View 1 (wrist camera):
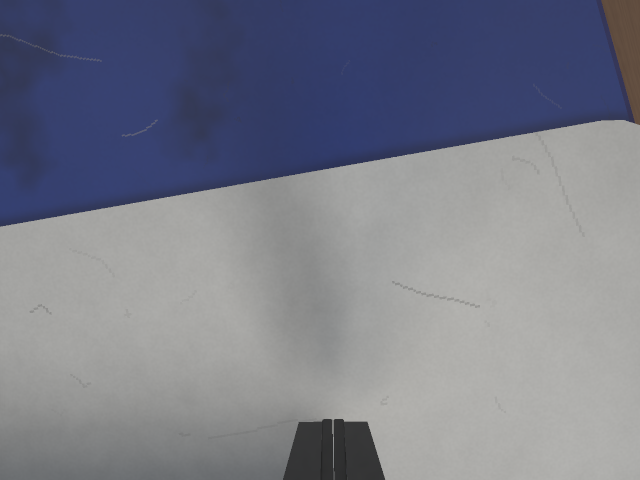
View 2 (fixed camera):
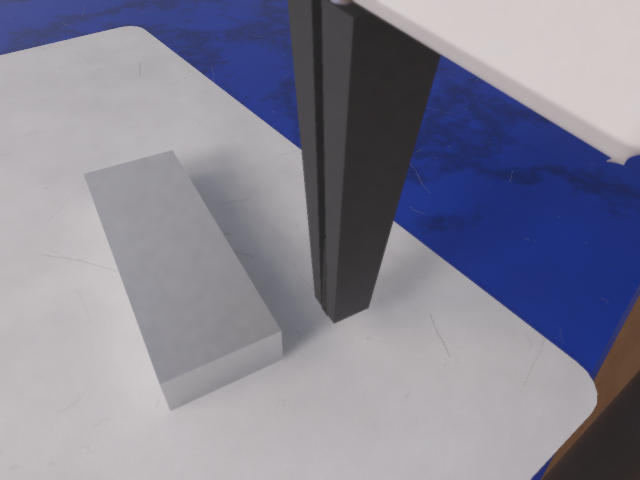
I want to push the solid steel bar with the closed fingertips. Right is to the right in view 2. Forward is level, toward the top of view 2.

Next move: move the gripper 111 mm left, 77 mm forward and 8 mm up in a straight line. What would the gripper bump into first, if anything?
The solid steel bar
